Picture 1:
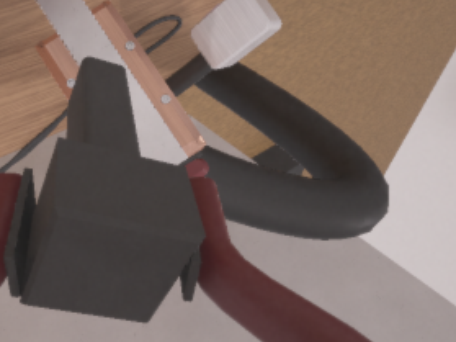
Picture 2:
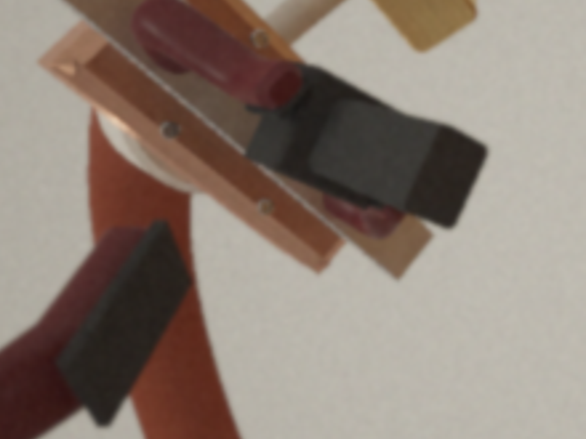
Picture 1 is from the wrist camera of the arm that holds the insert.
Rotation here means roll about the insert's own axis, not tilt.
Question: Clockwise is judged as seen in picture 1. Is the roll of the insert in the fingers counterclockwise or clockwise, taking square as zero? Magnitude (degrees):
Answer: 17° clockwise

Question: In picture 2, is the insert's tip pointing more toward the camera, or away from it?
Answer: Toward

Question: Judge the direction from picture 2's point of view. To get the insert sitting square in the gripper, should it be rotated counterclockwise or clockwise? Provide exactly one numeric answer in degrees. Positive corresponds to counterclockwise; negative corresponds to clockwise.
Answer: -17

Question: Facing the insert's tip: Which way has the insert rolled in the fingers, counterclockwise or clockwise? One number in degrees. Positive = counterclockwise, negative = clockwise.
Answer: 17

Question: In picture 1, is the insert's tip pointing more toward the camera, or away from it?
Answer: Away

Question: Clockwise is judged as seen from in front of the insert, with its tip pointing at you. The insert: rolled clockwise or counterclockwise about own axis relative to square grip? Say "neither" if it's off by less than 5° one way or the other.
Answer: Counterclockwise
